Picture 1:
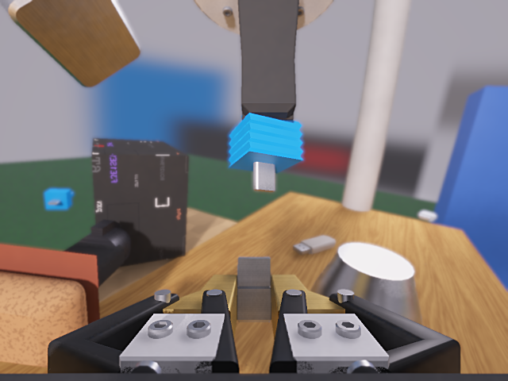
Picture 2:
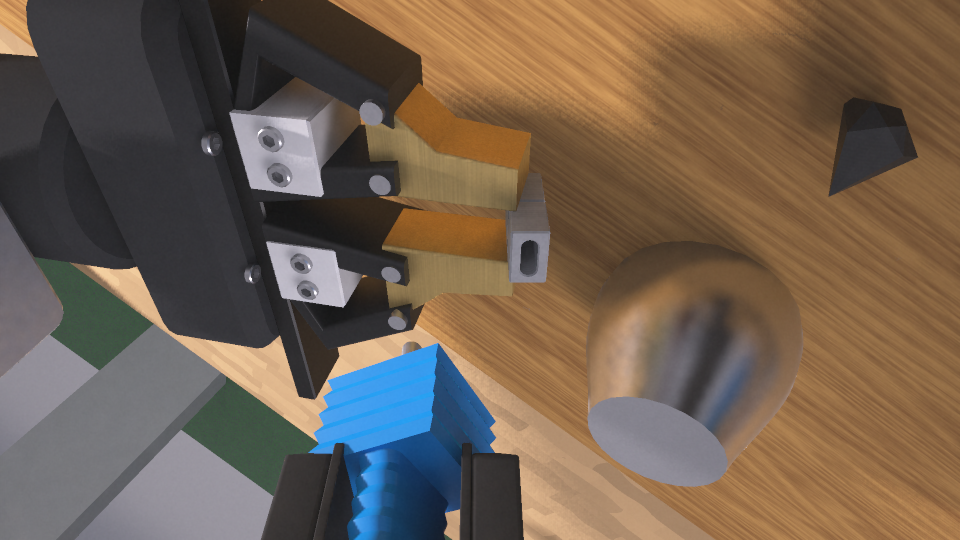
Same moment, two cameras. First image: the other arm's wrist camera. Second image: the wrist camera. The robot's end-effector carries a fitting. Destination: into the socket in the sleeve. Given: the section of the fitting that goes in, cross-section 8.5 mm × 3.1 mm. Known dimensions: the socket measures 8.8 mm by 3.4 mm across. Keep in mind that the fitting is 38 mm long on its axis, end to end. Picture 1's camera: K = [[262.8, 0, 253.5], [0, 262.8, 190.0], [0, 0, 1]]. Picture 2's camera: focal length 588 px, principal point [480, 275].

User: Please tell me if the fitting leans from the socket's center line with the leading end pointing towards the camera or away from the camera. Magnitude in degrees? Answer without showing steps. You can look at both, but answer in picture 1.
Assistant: 0°
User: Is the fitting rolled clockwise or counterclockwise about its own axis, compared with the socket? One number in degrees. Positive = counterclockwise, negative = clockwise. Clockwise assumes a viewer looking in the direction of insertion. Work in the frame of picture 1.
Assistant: 25
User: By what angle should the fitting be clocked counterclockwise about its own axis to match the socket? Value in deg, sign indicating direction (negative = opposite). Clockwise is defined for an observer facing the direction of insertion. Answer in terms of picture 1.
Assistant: -25
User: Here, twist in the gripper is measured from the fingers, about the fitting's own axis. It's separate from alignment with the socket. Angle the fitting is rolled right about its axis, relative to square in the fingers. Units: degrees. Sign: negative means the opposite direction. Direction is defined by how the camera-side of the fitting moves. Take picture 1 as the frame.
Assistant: 25
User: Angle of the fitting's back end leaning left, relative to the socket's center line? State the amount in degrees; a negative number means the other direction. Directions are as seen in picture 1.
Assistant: 0
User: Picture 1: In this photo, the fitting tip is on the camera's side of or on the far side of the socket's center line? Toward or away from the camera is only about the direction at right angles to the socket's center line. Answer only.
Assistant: camera's side
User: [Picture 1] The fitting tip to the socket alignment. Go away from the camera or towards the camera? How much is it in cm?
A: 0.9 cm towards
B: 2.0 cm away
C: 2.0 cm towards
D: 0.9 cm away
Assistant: B
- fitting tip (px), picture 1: [264, 190]
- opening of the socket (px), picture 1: [254, 256]
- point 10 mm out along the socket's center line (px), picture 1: [254, 232]
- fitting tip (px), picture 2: [419, 356]
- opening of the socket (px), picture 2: [529, 258]
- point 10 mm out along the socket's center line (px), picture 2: [532, 291]
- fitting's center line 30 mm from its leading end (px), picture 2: [401, 521]
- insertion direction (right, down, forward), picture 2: [0.00, -0.63, 0.77]
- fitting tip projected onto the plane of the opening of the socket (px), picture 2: [428, 272]
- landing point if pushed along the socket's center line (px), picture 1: [265, 258]
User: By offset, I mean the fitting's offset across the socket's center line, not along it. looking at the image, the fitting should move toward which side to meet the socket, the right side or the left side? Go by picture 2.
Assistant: the right side
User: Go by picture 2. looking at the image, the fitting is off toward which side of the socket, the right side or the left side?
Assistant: the left side
